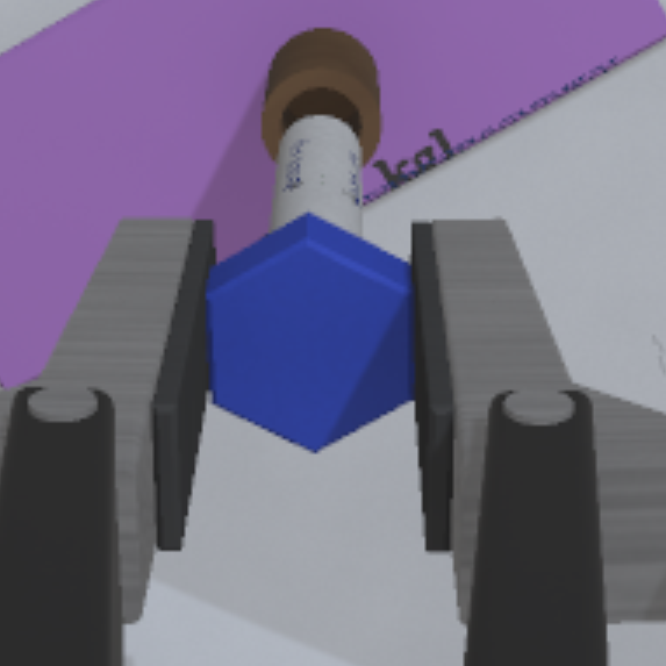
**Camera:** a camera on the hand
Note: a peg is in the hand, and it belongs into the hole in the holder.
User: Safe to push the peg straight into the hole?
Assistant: Yes. It's lined up and straight, so push it straight in.

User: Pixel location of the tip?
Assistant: (319, 154)

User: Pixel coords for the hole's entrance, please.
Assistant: (321, 126)

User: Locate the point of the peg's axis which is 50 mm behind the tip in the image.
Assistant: (311, 331)

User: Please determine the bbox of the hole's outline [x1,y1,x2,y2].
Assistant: [280, 87, 361, 165]

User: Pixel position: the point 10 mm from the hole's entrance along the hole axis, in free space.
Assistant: (320, 152)

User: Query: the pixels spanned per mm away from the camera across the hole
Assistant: 8.1

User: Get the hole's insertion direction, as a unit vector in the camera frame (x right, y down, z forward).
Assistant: [0.02, -0.19, 0.98]

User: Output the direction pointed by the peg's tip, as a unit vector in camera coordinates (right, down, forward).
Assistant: [0.02, -0.19, 0.98]

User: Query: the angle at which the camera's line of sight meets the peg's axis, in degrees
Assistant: 18°

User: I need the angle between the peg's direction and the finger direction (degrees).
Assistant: 0°

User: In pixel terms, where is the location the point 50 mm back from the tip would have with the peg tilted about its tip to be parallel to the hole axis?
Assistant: (311, 332)

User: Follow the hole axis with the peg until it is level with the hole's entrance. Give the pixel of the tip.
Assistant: (321, 125)
